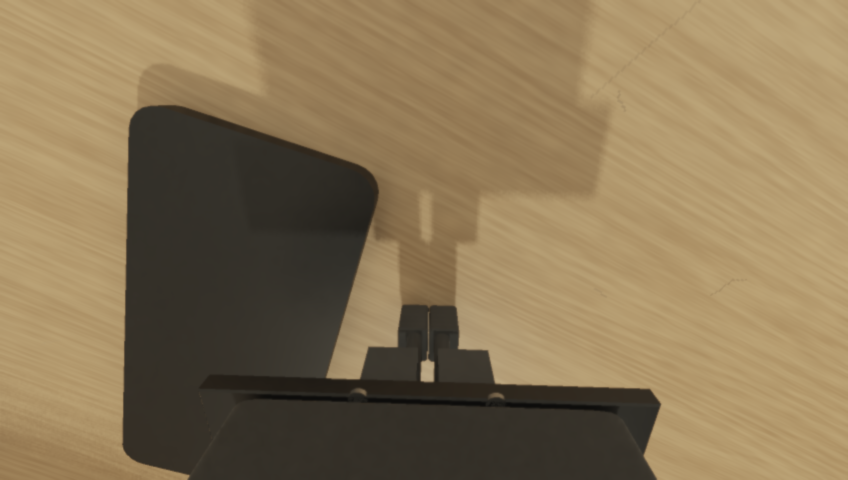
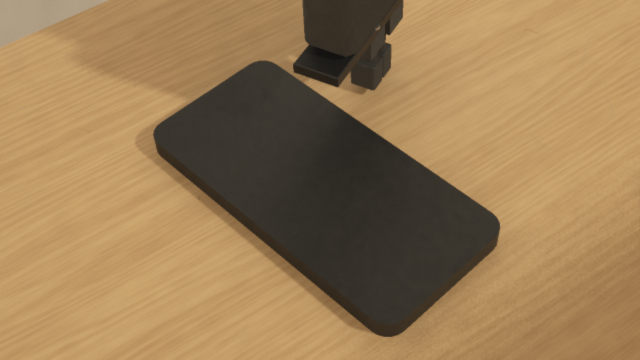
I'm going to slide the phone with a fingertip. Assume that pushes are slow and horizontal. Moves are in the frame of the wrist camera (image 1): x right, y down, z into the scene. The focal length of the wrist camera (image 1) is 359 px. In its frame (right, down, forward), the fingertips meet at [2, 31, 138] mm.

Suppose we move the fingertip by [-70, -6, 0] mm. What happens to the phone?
It slides, and turns counterclockwise by about 20° (seen from above).

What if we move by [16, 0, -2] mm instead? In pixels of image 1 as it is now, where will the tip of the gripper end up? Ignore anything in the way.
[470, 320]

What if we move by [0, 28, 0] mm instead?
[428, 393]
